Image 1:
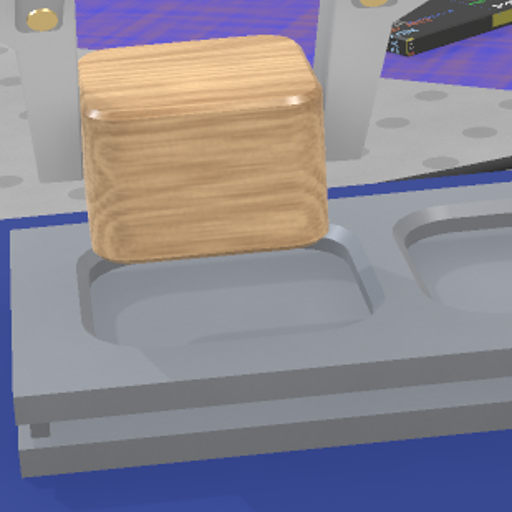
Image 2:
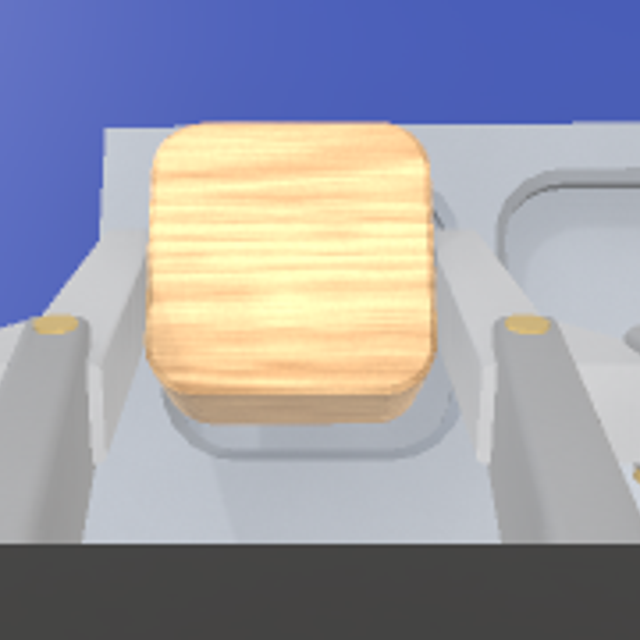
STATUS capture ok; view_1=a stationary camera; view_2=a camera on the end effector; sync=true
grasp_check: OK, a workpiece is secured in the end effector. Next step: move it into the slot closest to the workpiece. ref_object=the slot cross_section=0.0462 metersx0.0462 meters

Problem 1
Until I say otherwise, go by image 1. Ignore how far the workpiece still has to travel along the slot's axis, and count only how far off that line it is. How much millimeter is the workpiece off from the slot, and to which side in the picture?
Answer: 2.9 mm to the left
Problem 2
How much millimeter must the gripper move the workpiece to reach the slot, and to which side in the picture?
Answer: 2.9 mm to the right
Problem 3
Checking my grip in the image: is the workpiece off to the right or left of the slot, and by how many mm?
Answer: Left, 2.9 mm
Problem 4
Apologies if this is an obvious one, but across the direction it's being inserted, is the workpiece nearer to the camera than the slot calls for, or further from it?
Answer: nearer
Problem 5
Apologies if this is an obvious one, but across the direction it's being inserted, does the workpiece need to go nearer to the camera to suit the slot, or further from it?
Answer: further
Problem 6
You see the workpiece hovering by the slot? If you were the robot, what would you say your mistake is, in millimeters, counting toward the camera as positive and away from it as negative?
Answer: +2.4 mm
